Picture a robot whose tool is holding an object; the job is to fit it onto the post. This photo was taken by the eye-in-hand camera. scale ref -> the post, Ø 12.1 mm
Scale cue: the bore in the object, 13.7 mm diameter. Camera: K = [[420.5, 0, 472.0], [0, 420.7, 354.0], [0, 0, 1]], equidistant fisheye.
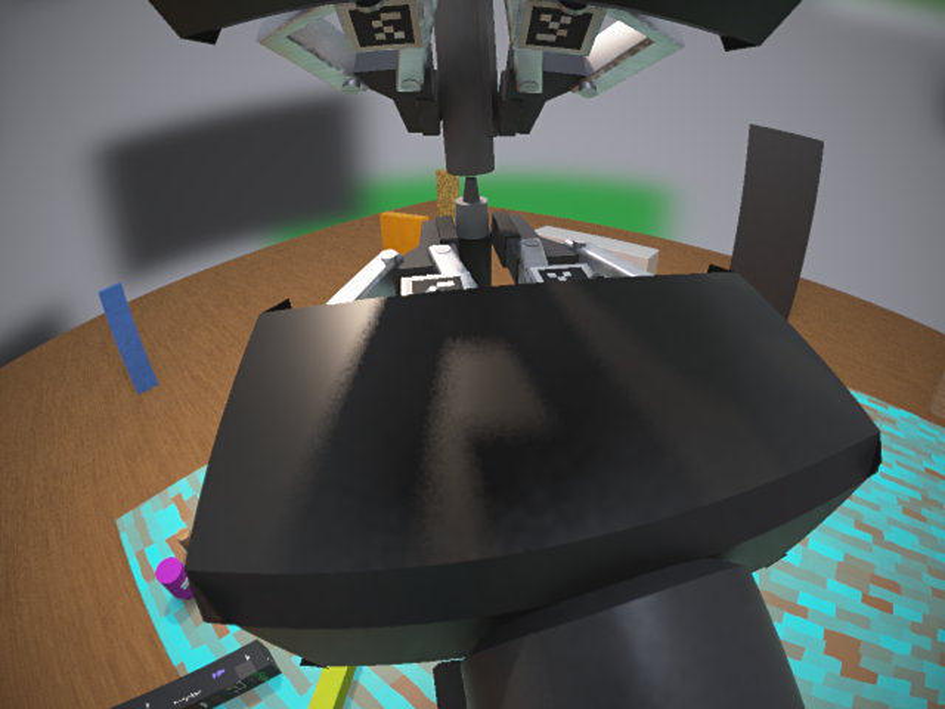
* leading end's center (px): (470, 170)
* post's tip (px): (470, 177)
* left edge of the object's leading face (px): (446, 172)
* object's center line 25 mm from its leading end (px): (465, 95)
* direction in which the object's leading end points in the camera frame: [0.06, 0.79, 0.61]
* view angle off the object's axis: 77°
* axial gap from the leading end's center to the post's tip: 2.9 mm
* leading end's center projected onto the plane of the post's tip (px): (470, 179)
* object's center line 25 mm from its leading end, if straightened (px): (469, 95)
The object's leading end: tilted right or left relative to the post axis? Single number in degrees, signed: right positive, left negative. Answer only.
2
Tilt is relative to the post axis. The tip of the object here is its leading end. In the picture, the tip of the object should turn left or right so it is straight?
left
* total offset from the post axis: 1.9 mm
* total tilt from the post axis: 3°
